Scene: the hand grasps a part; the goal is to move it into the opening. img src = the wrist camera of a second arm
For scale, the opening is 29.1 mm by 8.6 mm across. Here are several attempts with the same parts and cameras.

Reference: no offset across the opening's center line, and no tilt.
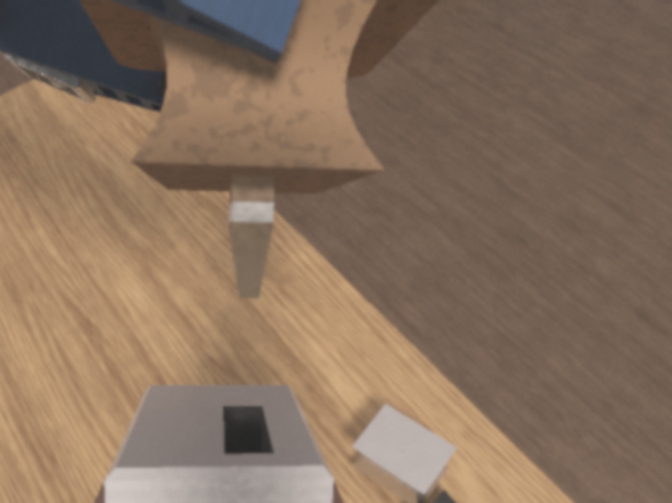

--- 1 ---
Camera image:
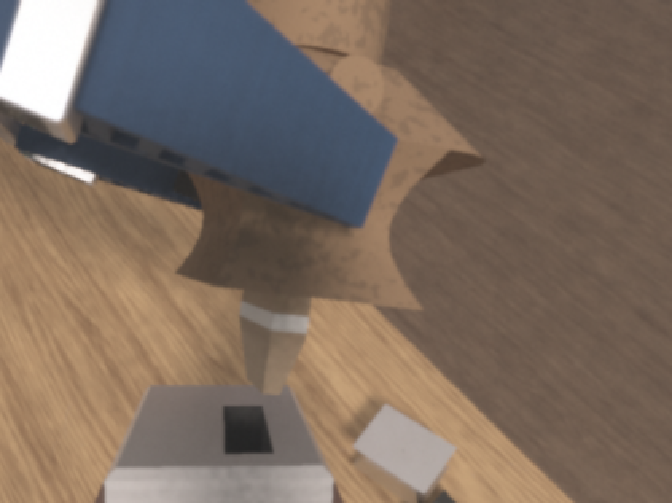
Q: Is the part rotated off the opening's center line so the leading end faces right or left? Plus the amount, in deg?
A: Left, 5.7°

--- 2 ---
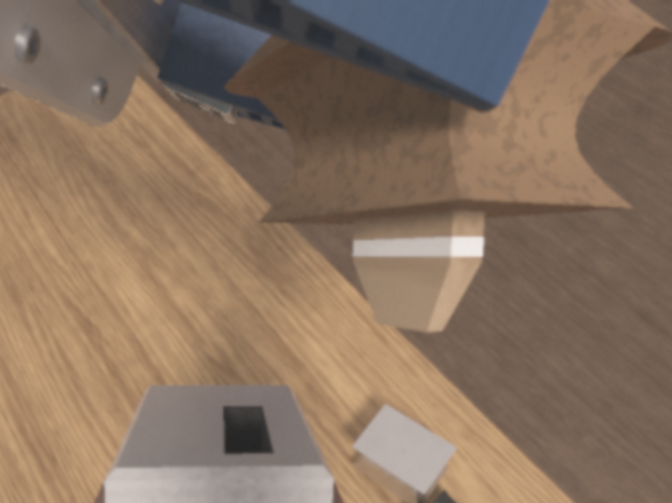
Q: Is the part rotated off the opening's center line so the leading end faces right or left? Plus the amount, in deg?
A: Right, 1.7°

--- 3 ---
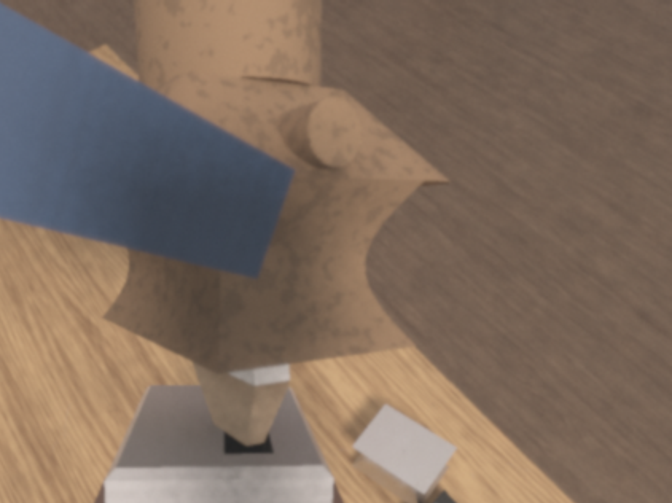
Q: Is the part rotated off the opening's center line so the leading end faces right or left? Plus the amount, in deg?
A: Right, 2.0°

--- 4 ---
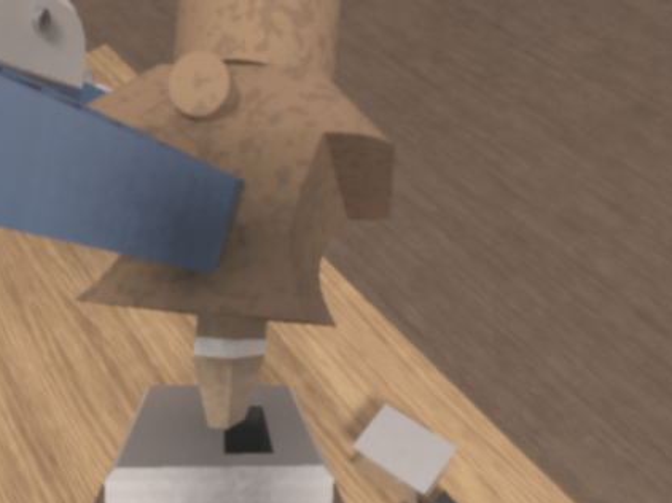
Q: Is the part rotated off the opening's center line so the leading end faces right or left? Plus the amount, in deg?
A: Left, 4.0°

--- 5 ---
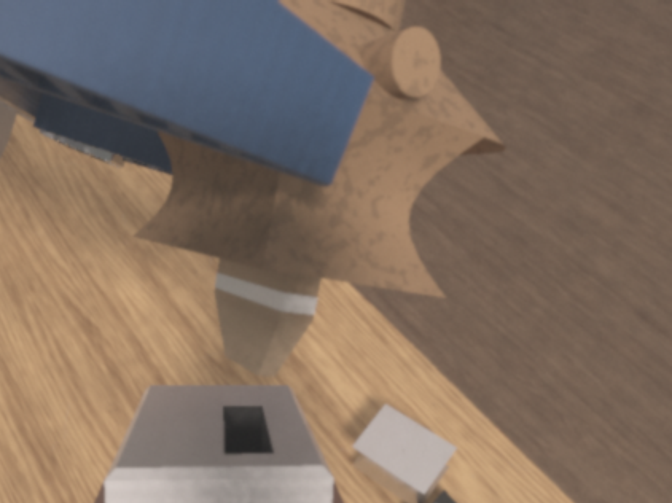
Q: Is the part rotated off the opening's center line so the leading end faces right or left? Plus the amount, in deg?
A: Left, 8.7°

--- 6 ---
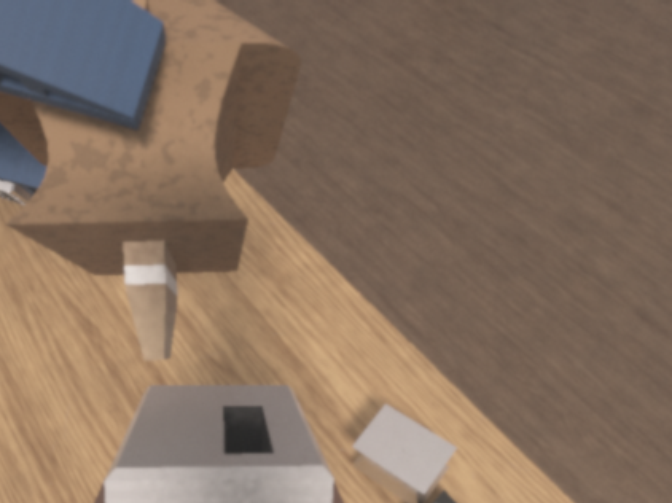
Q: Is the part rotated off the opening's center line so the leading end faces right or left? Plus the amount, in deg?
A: Right, 2.3°

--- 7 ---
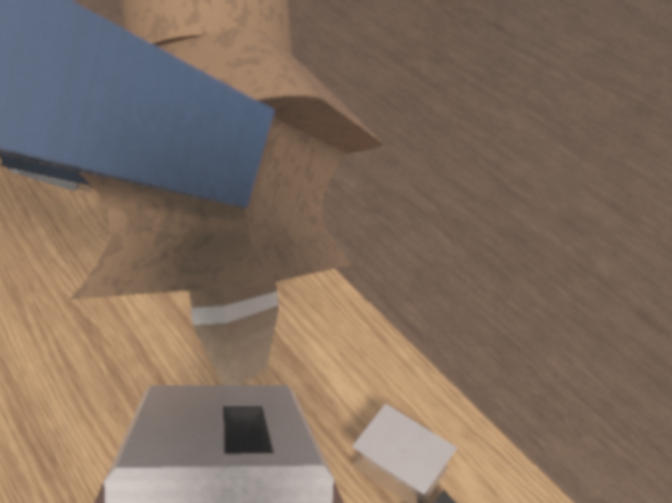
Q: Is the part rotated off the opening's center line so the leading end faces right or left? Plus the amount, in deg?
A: Right, 6.5°
